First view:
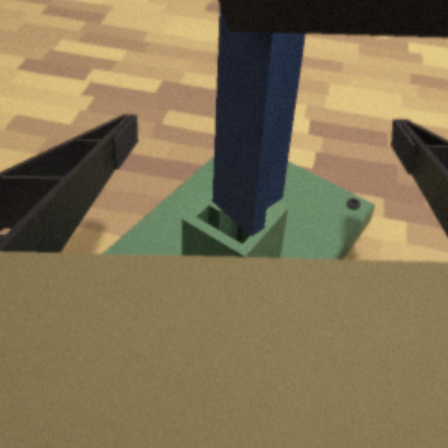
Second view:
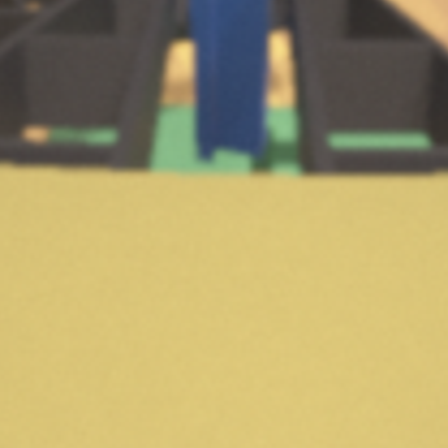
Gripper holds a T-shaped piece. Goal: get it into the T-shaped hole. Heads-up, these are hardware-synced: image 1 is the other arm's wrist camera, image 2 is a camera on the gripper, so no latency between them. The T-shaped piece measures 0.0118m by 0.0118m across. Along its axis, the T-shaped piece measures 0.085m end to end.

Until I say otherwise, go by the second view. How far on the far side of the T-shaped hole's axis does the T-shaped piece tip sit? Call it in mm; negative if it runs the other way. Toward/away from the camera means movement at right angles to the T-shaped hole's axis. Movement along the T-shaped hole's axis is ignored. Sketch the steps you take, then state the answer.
The second view: bottom at [233, 141], T-shaped hole at [281, 152]
The first view: bottom at [253, 204], T-shaped hole at [235, 213]
Let g be the gap along the axis, d the offset away from the second view's camera, and s the offset to the right in the second view
s ≈ -9.6 mm
In the second view it looks 1.4 mm out along the axis: 0.58 g + 0.82 d + 0.03 s = 1.4
In the first view it looks 3.4 mm across the axis (right is positive): -0.83 d + 0.56 s = 3.4
Solving: g = 17.9 mm, d = -10.6 mm
Final answer: -10.6

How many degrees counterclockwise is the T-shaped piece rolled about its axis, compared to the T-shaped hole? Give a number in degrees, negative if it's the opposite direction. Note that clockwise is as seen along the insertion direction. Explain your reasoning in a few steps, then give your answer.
Across its bottom, its midline runs from [203, 135] to [264, 147]
Matched to the T-shaped hole, that would run from [202, 141] to [264, 142]
So it's rolled about 12° clockwise
Final answer: -12

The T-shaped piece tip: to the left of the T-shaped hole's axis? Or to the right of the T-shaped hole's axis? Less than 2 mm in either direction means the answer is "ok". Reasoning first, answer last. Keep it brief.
Bottom at [233, 141], T-shaped hole at [281, 152]
Gap along the axis ≈ 18.1 mm
Pushed straight in, it lands at [232, 193]
Its miss has a component of 47.0 px left
Scale that way ≈ 4.88 px/mm
Offset = 47.0 / 4.88 = 9.6 mm
Final answer: left

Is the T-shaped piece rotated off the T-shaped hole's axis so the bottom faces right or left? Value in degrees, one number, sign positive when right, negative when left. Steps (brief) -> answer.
Bottom at [233, 141]
30 mm back along its center line: [234, 37]
If it were straight, that would be at [234, 37]
The difference has a component of 0.0 px right
At about 5.94 px/mm, that's 0.0 / 5.94 = 0.0 mm
Its upper end leans asin(0.0 / 30) = 0° that way
Final answer: 0
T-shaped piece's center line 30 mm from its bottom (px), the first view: [265, 82]
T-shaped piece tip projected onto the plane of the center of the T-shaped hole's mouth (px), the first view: [247, 261]
